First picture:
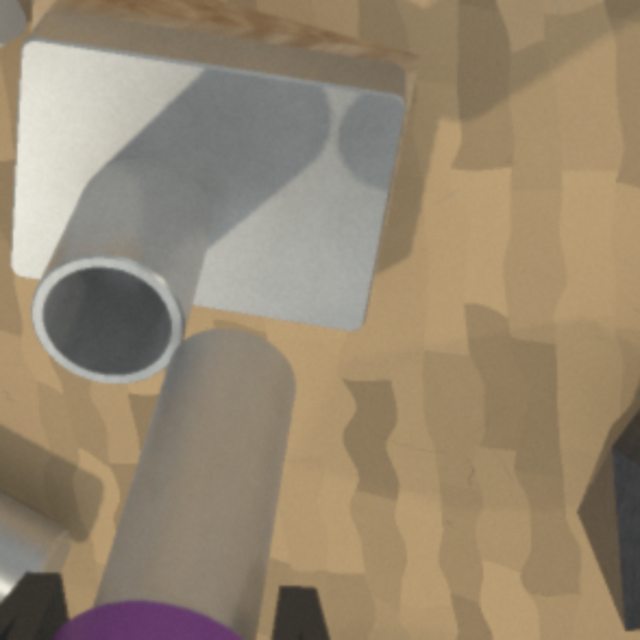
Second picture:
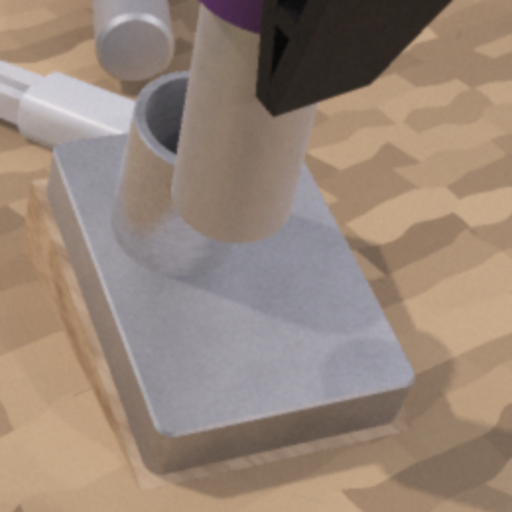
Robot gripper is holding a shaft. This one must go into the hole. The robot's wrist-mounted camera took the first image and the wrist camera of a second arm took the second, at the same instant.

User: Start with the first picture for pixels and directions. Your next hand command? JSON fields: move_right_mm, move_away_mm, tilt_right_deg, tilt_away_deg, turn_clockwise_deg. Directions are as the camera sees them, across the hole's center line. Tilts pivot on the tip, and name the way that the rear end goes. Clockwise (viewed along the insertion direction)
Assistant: {"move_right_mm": -19.4, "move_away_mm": -0.7, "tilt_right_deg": 2, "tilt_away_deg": -3, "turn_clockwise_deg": 0}
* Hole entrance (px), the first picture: (107, 322)
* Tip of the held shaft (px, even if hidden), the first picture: (232, 373)
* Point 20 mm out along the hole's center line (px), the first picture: (70, 422)
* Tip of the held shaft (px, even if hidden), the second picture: (230, 201)
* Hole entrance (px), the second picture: (202, 119)
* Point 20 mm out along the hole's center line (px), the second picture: (226, 31)
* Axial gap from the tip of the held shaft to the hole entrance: 2.7 mm
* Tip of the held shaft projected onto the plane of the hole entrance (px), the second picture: (227, 212)
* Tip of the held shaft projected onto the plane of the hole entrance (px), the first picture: (235, 361)
